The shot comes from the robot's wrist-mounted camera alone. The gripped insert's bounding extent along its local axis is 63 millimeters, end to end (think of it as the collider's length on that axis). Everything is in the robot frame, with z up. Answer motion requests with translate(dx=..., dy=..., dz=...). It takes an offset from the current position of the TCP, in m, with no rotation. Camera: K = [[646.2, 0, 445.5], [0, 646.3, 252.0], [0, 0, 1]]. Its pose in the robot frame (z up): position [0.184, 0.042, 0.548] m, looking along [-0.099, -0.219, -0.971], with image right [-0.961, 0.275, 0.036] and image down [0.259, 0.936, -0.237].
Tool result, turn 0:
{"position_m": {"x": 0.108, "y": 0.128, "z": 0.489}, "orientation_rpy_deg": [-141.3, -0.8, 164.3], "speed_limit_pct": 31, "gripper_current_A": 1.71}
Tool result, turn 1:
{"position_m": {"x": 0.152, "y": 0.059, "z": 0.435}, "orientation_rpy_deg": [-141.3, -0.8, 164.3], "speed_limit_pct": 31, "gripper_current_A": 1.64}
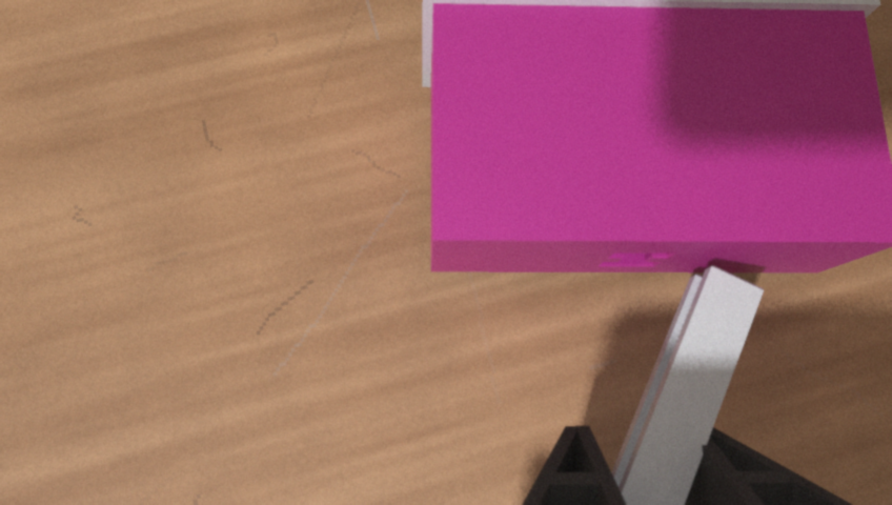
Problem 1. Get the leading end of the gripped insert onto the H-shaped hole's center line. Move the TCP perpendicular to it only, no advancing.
translate(dx=0.015, dy=-0.004, dz=-0.001)

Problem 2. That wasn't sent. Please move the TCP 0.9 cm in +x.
translate(dx=0.009, dy=0.000, dz=0.000)
